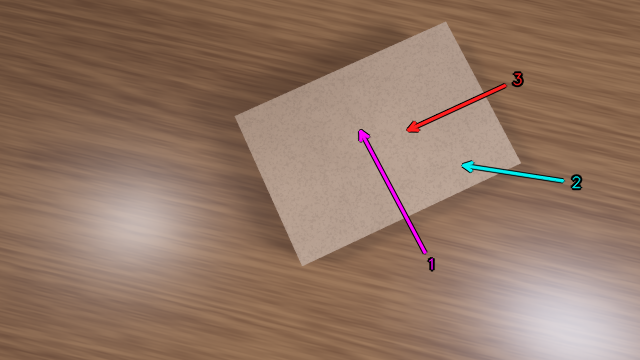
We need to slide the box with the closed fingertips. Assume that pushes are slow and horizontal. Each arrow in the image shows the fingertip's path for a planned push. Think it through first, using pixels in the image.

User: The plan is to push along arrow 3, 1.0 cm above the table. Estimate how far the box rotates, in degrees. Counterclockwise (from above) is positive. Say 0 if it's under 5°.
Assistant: Center of mass: (372, 145)
Path: (504, 85) to (408, 129)
The line of the push goes through the center of mass.
That leaves almost no lever to turn it.
Answer: 0
